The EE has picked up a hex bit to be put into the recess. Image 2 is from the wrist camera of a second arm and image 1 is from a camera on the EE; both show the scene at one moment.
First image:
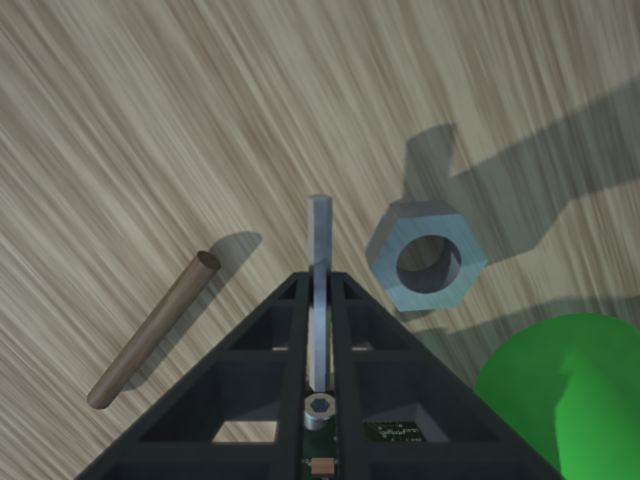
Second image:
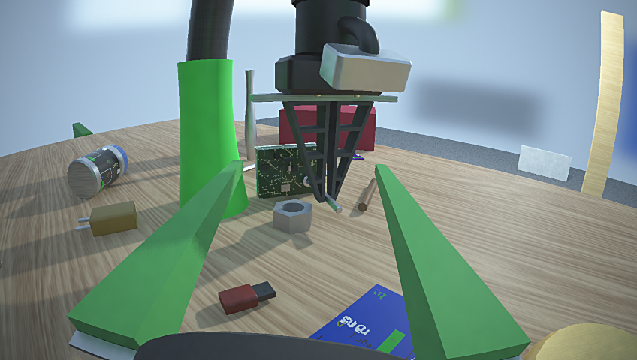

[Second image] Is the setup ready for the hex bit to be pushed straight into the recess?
Yes. It's lined up and straight, so guide it straight in.

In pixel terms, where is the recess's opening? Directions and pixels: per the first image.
[320, 405]

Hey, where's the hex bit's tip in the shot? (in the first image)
[319, 386]

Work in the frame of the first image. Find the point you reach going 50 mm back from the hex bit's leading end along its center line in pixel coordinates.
[320, 254]

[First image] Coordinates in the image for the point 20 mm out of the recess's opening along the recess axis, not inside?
[320, 359]

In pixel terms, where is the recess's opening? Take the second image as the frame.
[308, 181]

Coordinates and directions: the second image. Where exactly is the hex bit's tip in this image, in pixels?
[311, 183]

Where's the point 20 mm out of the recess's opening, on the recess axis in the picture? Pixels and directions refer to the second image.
[315, 187]

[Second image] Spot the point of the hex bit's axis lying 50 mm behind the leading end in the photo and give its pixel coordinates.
[330, 202]

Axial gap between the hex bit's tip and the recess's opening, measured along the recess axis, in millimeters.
8.6 mm

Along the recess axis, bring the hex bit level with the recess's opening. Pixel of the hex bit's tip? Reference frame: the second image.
[308, 181]

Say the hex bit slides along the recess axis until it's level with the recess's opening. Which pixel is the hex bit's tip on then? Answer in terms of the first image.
[319, 405]
